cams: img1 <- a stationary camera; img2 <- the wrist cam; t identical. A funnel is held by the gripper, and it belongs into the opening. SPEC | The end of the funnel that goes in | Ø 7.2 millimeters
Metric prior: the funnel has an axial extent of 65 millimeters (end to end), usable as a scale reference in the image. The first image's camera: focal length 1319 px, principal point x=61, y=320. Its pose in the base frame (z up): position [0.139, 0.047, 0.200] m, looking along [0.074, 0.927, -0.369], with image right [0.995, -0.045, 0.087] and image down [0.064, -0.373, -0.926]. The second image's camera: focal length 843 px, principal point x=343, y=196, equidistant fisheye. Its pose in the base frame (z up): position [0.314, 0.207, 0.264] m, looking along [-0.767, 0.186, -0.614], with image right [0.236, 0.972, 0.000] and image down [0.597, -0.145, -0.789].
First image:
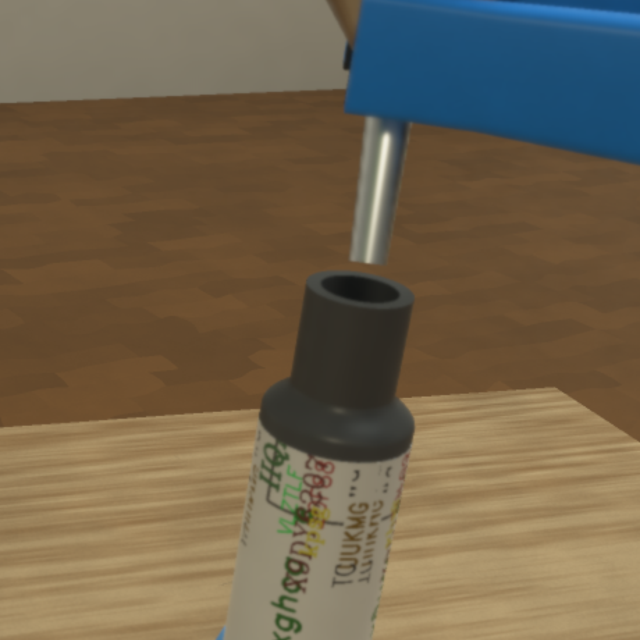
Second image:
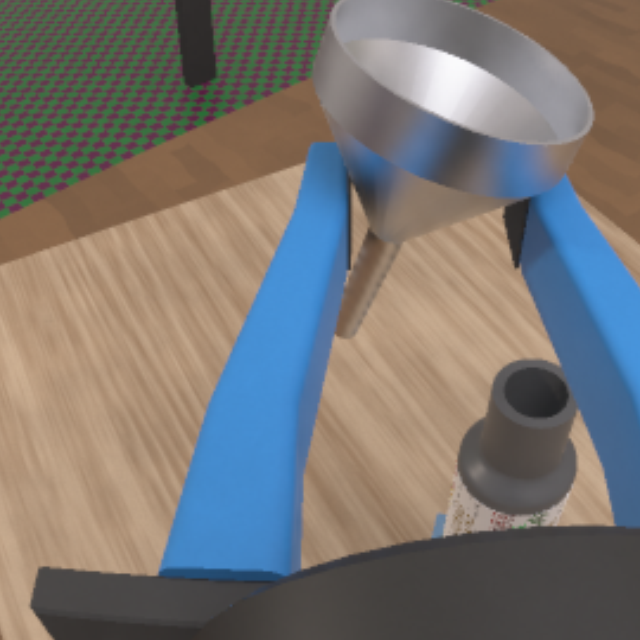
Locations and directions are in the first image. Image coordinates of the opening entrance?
x=360, y=288
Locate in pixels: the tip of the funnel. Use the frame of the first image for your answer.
x=367, y=263
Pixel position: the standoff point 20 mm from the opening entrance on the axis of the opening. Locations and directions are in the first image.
x=378, y=185
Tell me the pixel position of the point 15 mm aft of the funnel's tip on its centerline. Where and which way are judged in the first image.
x=381, y=164
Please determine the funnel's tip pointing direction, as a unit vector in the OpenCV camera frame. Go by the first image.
[-0.13, 0.99, 0.07]
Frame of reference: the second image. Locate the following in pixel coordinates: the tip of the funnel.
x=343, y=328
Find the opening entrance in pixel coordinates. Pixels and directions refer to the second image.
x=536, y=392
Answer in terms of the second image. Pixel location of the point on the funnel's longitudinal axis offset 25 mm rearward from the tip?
x=384, y=239
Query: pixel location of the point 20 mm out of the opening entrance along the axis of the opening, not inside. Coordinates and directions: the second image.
x=552, y=331
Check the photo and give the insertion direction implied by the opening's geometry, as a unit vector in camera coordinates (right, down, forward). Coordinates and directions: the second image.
[0.00, 0.79, 0.61]
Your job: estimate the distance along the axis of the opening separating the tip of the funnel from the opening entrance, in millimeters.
19
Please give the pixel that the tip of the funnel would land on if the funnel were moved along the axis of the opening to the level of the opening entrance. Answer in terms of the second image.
x=343, y=385
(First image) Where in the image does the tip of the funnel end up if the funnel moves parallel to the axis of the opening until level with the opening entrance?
x=347, y=374
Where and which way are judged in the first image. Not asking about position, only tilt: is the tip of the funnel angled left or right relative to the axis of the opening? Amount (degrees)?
2 degrees right
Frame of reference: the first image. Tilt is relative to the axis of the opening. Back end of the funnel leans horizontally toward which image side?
Left
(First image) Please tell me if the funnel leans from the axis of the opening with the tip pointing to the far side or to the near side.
near side
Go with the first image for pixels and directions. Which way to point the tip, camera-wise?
Away from the camera.
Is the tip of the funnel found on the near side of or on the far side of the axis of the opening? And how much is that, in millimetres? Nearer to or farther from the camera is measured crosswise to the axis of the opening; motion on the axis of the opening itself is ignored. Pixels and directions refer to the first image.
43 mm to the near side
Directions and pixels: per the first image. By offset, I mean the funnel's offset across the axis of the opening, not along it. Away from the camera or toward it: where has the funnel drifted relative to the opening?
Toward it
